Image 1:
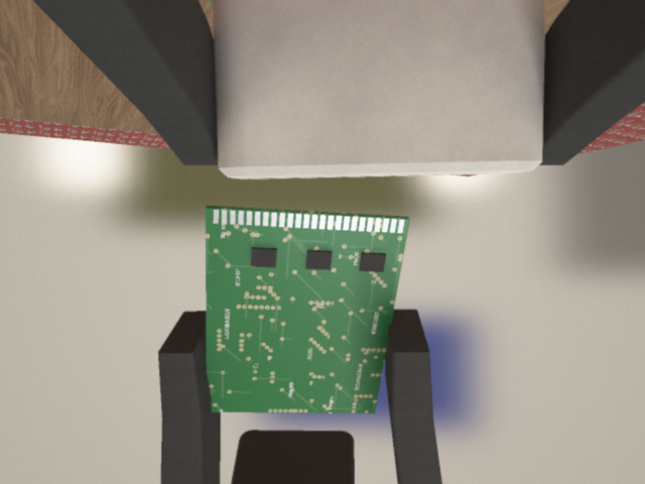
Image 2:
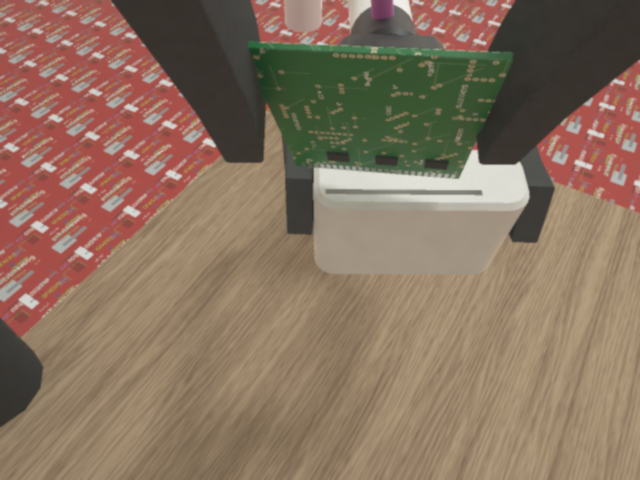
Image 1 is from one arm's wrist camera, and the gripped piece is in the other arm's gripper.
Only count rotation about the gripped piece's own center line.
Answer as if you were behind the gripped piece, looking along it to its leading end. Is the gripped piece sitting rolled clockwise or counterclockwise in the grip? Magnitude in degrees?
7° clockwise
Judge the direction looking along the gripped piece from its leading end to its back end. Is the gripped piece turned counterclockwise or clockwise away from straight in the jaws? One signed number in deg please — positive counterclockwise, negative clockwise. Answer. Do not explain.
7
